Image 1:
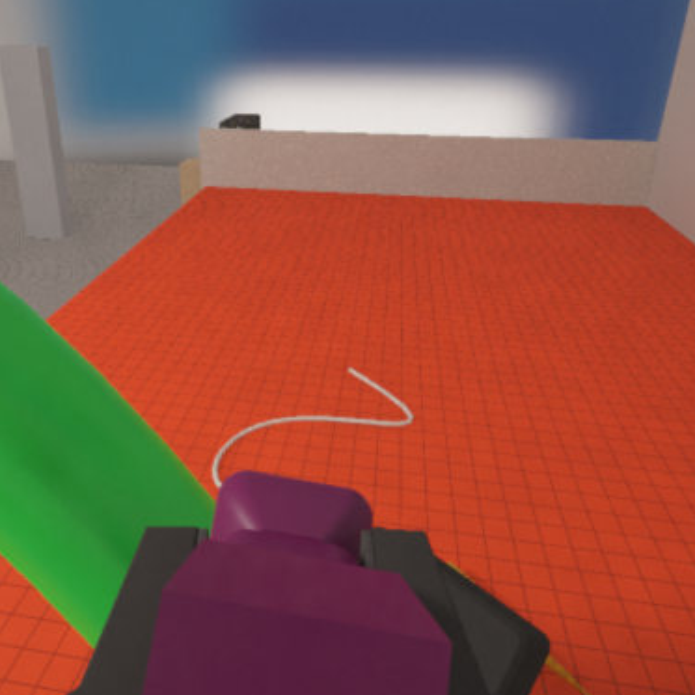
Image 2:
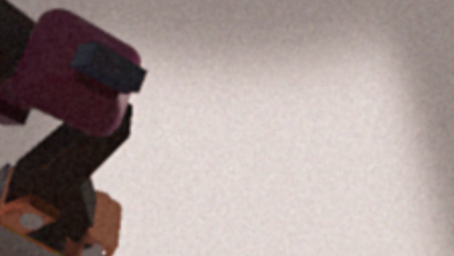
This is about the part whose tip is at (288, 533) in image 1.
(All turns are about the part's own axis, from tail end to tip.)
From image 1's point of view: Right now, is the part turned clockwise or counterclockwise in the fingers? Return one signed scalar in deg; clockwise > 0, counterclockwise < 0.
9

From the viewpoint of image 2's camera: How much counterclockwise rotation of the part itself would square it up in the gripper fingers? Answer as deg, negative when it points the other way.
-9

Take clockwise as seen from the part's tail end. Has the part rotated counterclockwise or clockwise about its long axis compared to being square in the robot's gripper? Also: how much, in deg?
clockwise, 9°

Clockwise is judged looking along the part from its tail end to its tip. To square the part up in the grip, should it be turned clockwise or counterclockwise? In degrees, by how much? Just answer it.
counterclockwise, 9°
